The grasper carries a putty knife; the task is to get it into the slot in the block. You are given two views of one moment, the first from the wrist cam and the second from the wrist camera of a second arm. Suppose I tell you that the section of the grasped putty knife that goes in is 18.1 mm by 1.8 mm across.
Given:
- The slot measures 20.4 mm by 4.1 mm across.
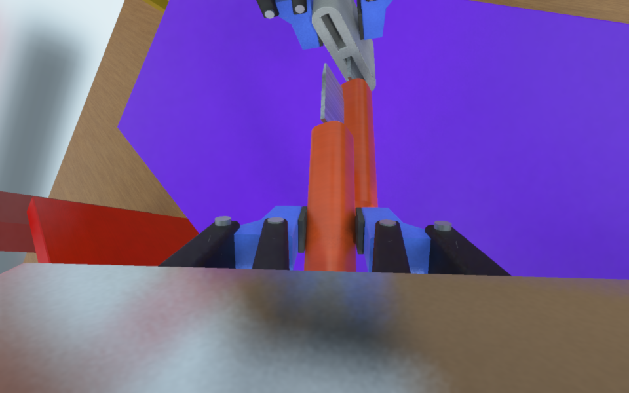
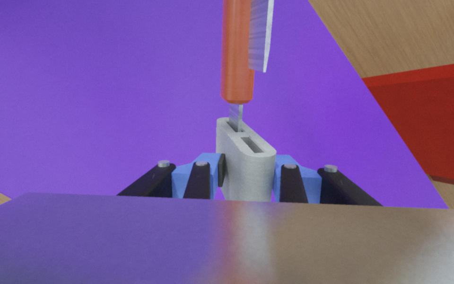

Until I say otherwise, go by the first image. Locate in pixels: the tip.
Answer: (333, 76)

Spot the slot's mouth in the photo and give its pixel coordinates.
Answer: (333, 33)

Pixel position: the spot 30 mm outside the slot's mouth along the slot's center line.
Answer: (333, 76)

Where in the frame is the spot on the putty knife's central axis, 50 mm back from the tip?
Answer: (332, 168)

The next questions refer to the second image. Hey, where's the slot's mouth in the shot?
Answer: (251, 143)

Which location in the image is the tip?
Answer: (256, 70)

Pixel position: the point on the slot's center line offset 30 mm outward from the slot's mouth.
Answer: (257, 70)

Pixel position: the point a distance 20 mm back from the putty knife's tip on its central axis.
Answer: (260, 12)

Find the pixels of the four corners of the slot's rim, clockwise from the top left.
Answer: (240, 136), (248, 135), (265, 151), (255, 152)

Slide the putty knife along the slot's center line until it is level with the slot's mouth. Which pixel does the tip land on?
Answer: (251, 143)

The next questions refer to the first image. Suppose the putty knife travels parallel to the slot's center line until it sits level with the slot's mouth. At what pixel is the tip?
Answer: (334, 33)

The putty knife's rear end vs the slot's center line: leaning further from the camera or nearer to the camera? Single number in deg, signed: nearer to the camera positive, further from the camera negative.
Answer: 1

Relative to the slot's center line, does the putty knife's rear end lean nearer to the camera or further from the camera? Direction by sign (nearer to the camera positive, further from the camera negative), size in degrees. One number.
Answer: 1

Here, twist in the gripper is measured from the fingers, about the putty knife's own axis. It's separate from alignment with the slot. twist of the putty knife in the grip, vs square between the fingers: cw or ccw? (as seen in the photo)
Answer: ccw

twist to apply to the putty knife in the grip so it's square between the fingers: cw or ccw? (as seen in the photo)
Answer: cw

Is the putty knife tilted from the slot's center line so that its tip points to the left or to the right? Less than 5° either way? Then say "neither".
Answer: neither
